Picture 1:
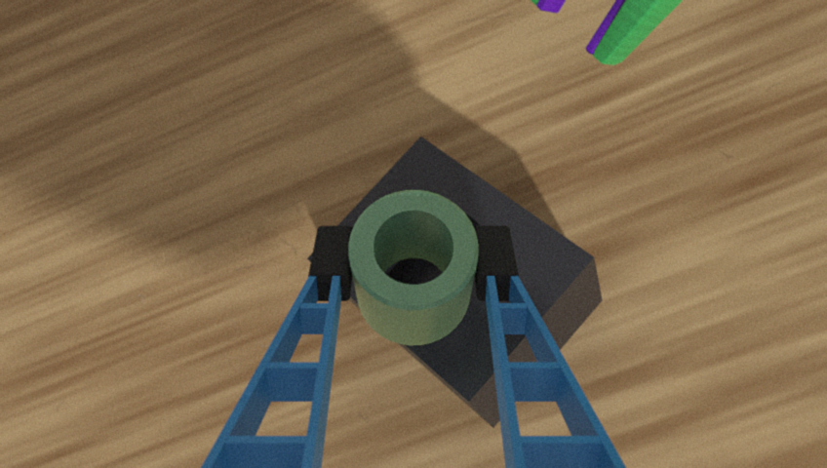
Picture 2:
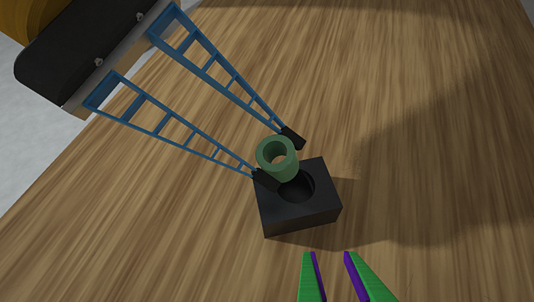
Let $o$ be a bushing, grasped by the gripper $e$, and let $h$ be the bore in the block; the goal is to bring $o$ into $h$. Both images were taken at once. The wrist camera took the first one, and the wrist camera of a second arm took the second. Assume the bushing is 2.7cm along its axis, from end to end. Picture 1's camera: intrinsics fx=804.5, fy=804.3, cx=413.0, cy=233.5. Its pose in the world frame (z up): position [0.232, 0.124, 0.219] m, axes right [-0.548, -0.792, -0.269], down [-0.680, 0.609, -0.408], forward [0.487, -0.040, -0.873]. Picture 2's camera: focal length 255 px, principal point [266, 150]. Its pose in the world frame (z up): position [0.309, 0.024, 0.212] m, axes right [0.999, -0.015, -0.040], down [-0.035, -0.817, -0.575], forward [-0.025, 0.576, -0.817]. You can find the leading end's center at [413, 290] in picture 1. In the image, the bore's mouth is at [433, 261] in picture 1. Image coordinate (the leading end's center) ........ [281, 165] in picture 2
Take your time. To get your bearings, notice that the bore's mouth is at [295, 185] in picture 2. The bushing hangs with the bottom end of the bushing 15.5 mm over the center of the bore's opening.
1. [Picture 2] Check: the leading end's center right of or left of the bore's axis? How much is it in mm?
Left, 11 mm
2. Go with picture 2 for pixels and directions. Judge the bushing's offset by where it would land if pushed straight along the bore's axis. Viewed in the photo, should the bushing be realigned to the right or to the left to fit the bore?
Right
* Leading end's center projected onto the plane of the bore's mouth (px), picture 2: [281, 175]
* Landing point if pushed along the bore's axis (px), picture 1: [430, 311]
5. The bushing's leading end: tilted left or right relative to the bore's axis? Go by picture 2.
Right
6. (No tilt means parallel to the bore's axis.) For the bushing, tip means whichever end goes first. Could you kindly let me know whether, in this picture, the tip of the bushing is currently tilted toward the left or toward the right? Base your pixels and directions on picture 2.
The tip is tilted toward the right.
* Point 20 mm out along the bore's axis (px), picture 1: [412, 229]
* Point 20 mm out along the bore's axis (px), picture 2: [296, 172]
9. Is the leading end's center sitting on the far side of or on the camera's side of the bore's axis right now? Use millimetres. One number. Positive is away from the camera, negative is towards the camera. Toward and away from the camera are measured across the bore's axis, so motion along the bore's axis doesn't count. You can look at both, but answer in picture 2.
7
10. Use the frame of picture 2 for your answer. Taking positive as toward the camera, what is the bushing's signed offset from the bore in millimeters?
-7 mm
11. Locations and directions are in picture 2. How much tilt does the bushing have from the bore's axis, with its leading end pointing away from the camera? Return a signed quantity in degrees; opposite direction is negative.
13
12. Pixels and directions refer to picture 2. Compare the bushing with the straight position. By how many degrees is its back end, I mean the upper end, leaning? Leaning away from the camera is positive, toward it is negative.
-13°
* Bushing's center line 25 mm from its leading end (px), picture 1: [413, 250]
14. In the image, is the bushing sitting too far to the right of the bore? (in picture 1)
No
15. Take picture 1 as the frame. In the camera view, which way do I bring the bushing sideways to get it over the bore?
To the right
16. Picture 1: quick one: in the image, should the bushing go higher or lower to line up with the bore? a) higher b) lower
a
